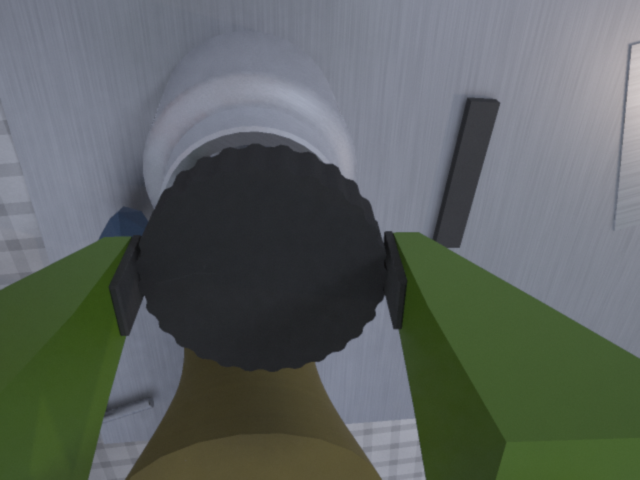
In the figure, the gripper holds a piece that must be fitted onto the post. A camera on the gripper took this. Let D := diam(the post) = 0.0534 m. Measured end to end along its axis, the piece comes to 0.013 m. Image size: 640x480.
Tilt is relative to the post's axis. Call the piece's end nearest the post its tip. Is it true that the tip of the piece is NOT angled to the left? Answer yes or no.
yes

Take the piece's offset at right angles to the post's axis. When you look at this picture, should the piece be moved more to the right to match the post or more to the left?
left

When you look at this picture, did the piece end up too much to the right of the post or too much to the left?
right

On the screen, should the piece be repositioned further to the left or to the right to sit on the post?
It should be repositioned further to the left.

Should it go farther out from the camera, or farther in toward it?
Farther out from the camera, 2.6 mm.

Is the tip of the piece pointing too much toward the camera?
No

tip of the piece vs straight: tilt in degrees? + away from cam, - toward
+2°

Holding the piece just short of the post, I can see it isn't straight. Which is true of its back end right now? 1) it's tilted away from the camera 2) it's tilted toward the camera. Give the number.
2
